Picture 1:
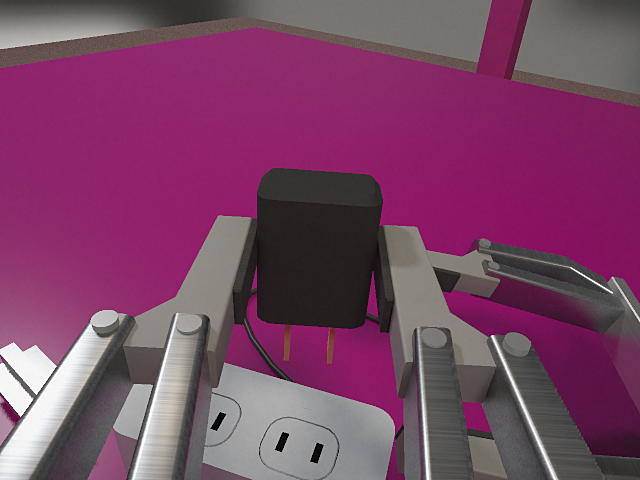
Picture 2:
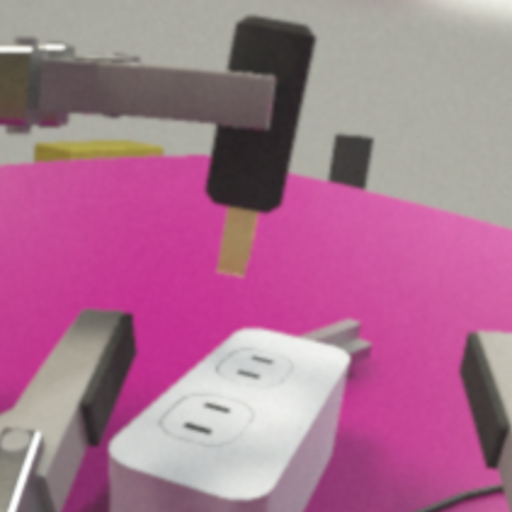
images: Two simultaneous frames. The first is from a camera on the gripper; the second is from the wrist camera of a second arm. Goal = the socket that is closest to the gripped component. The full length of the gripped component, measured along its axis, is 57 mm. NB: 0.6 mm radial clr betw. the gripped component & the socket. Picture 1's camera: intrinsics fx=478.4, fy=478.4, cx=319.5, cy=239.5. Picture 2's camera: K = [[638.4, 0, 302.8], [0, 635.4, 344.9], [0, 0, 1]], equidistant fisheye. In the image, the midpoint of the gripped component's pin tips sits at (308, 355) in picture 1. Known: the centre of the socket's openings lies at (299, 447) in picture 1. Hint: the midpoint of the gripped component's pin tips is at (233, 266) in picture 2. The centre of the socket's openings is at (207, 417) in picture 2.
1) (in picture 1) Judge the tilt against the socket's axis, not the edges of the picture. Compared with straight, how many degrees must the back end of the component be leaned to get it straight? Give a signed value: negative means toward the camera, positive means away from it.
-3°

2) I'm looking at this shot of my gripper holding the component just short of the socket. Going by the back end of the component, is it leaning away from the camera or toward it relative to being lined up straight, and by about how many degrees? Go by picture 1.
Away from the camera, 3°

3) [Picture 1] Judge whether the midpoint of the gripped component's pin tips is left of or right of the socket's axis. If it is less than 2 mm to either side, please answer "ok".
ok

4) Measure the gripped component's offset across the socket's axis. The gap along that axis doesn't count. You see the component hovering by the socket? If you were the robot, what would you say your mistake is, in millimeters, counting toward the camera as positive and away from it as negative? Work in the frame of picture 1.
-2.8 mm

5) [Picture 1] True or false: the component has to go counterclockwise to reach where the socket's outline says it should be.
False.

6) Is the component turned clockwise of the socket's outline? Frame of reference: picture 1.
No.
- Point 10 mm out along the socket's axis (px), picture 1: (300, 429)
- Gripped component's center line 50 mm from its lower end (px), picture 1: (319, 205)
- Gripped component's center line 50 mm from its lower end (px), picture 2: (274, 54)
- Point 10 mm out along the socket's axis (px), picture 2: (210, 384)
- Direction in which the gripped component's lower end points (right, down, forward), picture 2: [-0.20, 0.90, 0.39]
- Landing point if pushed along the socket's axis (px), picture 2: (217, 421)
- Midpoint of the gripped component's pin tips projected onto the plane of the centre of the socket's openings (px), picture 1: (303, 440)

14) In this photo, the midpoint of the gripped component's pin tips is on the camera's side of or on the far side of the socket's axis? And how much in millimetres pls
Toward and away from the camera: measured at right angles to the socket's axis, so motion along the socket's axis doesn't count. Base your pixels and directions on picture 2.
Camera's side, 1.5 mm

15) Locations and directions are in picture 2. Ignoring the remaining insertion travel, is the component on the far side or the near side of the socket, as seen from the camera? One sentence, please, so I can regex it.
It is on the near side.
